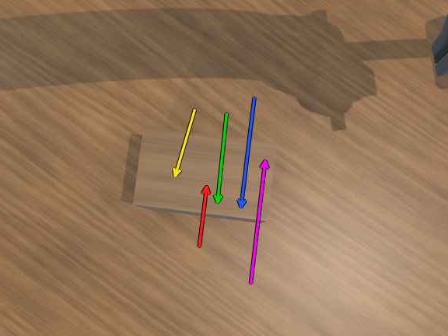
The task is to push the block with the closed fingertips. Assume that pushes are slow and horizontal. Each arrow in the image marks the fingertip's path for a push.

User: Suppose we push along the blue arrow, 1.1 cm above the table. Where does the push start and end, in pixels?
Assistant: From (254, 98) to (241, 206)

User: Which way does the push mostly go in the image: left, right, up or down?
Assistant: down

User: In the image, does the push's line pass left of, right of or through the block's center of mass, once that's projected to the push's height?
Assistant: Right of it

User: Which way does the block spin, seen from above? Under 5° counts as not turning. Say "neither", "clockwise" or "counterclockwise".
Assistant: clockwise
